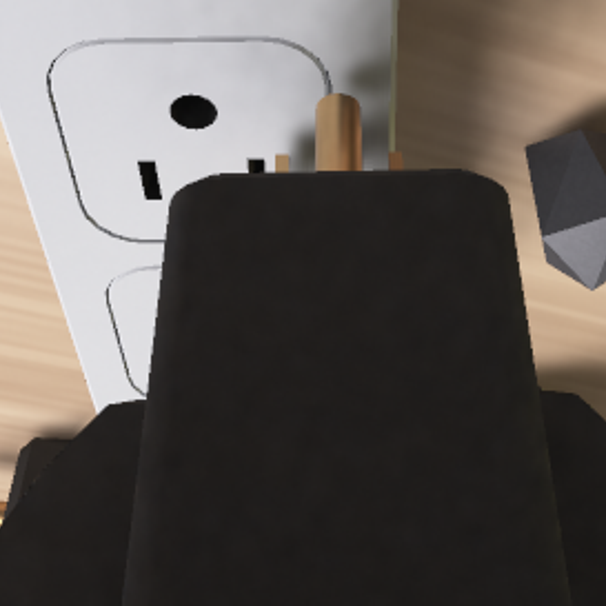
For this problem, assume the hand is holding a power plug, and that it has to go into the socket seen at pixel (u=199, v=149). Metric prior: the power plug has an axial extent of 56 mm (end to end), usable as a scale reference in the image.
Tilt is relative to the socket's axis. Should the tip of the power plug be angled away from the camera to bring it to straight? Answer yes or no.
yes

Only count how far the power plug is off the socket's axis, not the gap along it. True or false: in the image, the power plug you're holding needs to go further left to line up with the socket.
True

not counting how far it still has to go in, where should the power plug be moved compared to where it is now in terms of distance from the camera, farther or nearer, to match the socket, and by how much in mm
farther, 5.2 mm

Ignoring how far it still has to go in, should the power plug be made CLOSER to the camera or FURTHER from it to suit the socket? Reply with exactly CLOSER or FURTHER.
FURTHER

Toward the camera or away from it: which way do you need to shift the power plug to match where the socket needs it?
Away
